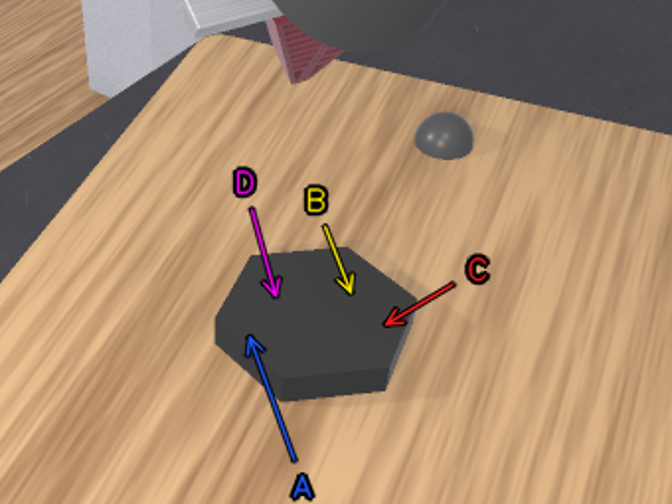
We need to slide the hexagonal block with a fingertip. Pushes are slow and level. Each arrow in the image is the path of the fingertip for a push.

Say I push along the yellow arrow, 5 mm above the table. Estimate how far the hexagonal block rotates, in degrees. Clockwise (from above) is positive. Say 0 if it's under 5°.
21
